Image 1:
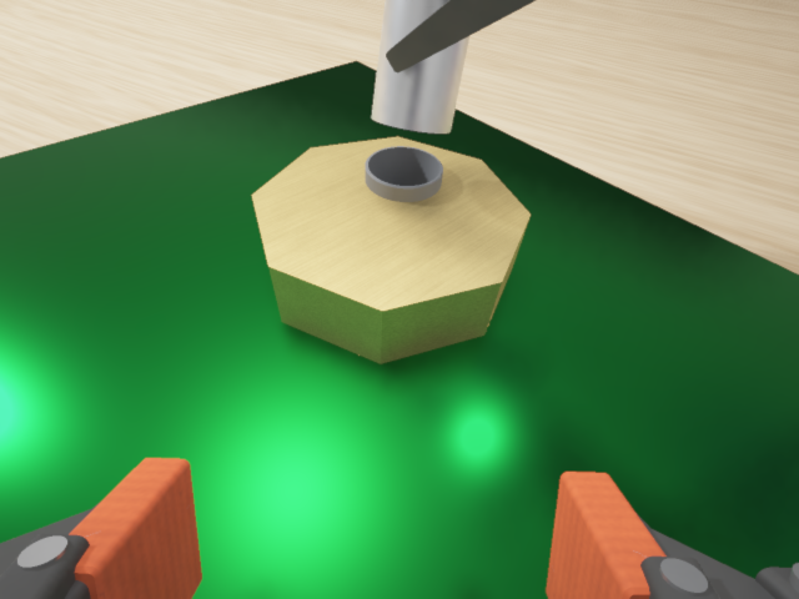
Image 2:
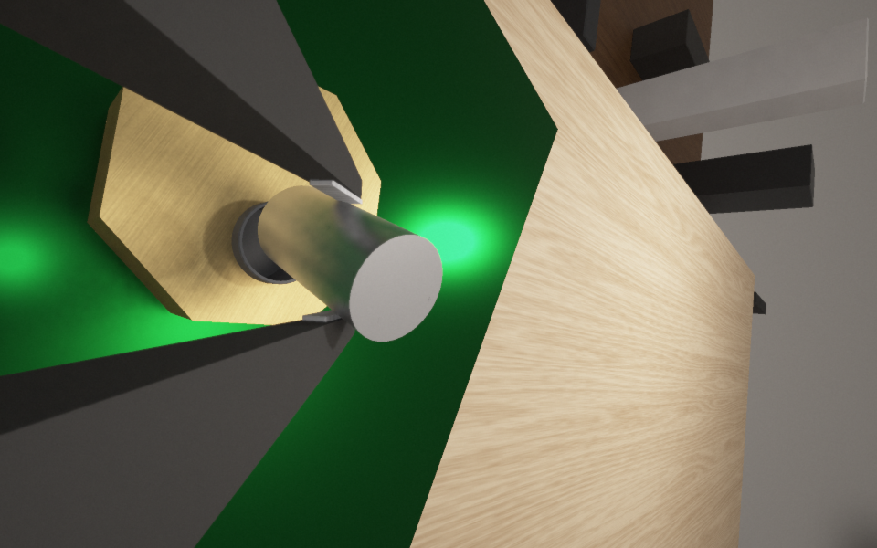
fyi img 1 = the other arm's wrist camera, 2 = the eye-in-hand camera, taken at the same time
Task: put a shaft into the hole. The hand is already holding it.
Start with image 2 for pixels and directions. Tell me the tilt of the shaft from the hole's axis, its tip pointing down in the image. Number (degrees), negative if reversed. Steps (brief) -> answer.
Tip at [300, 228]
50 mm back along its center line: [388, 282]
If it were straight, that would be at [398, 217]
The difference has a component of 63.9 px down in the image
At about 3.97 px/mm, that's 63.9 / 3.97 = 16.1 mm
Its rear end leans asin(16.1 / 50) = 19° that way, so its tip points up in the image
Answer: -19
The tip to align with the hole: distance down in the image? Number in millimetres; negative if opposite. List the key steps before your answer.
Tip at [300, 228], hole at [282, 242]
Gap along the axis ≈ 19.1 mm
Pushed straight in, it lands at [275, 230]
Its miss has a component of 12.4 px up in the image
Scale that way ≈ 2.74 px/mm
Offset = 12.4 / 2.74 = 4.5 mm
Answer: 4.5
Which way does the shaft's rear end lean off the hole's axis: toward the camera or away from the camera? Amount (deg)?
toward, 4 degrees
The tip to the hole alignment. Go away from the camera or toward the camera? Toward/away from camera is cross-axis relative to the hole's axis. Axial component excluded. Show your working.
Image 2: tip at [300, 228], hole at [282, 242]
Image 1: tip at [411, 124], hole at [404, 165]
Let g be the gap along the axis, d the offset away from image 2's camera, and s the offset downward in image 2
s ≈ -4.5 mm
In image 2 it looks 6.3 mm out along the axis: 0.43 g + 0.9 d + 0.03 s = 6.3
In image 1 it looks 14.1 mm out along the axis: 0.86 g + 0.05 d + 0.51 s = 14.1
Solving: g = 19.2 mm, d = -2.0 mm
Answer: away
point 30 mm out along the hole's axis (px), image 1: [409, 86]
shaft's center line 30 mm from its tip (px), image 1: [427, 25]
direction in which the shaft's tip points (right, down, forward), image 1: [-0.16, 0.86, 0.49]
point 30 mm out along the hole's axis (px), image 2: [324, 240]
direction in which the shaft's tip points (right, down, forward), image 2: [-0.66, -0.35, 0.66]
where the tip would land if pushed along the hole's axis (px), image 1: [407, 172]
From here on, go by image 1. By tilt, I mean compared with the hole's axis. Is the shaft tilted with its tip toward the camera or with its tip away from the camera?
It's tilted 18° with its tip toward the camera.
